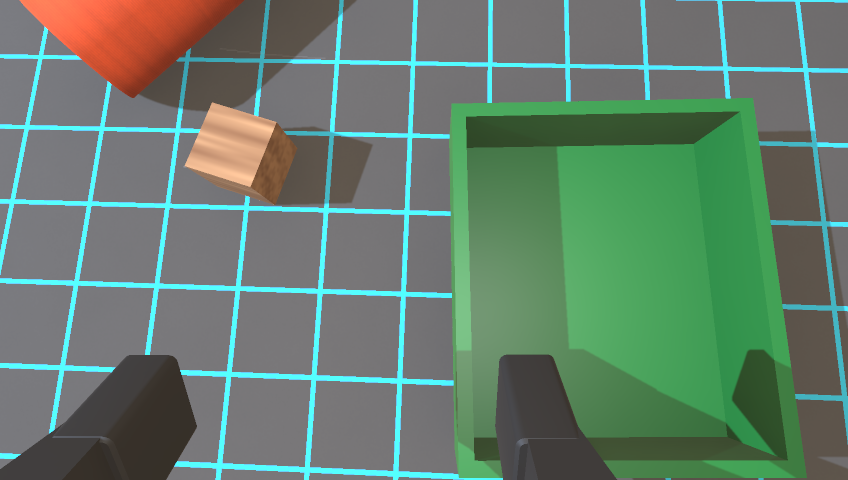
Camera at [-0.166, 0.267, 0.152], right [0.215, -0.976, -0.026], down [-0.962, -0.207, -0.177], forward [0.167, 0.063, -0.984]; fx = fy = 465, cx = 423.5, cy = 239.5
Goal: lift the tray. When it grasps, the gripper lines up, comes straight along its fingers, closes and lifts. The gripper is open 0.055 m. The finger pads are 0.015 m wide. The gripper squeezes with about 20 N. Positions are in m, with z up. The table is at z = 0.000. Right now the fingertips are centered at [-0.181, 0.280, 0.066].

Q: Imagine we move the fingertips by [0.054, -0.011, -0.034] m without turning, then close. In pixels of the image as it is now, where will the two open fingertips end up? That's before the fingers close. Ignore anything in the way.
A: [352, 181] and [557, 178]

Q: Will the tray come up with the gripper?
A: No

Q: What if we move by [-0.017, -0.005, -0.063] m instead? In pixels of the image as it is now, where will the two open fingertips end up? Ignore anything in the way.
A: [294, 422] and [475, 422]

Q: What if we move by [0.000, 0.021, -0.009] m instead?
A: [114, 362] and [388, 362]

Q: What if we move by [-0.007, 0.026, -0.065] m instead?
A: [210, 366] and [383, 366]

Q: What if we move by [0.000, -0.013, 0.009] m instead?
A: [239, 419] and [587, 420]

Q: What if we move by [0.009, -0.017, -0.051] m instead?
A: [347, 348] and [539, 348]

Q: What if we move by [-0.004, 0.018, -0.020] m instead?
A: [153, 377] and [399, 377]
